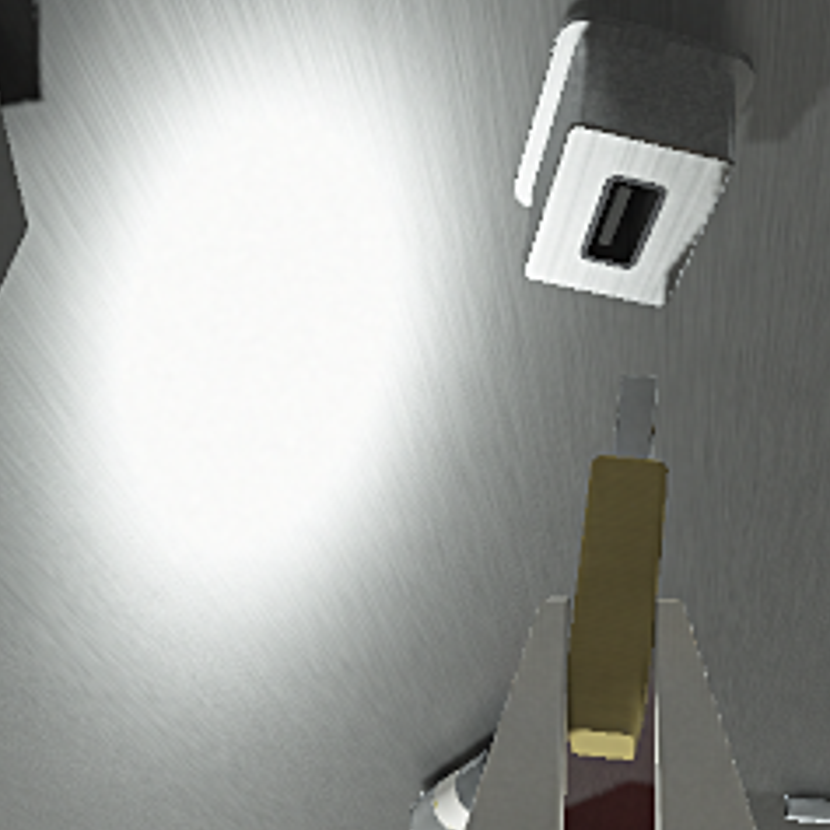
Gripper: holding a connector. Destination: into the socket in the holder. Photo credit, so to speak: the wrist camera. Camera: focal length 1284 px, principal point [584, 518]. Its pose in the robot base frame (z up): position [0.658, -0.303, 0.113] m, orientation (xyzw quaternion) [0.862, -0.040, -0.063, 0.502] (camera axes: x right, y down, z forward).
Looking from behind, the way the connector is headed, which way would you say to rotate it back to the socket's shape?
Clockwise.

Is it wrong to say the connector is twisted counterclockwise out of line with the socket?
No

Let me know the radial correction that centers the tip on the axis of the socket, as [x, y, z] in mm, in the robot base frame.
[0.0, 23.9, 0.0]

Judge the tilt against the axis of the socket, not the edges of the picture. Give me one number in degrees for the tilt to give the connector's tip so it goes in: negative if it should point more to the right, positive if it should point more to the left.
+2°

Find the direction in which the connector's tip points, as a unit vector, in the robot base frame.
[0.06, 0.14, -0.99]

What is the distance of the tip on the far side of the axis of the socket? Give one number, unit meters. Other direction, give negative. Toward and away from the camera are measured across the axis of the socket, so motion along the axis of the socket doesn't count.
0.024

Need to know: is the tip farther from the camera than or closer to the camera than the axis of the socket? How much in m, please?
farther, 0.024 m

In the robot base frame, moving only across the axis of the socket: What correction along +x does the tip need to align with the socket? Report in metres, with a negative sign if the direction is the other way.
0.000

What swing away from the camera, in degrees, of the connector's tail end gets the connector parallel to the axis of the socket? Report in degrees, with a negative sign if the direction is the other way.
-9

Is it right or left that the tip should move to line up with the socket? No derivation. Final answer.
left

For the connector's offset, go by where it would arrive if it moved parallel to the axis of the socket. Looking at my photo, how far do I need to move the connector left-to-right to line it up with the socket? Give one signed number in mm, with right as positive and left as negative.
-3 mm

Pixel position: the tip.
[639, 396]

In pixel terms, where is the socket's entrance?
[621, 224]

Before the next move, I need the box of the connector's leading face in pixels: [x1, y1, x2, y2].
[621, 373, 658, 418]

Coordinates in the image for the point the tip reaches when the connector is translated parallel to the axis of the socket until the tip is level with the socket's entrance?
[642, 353]
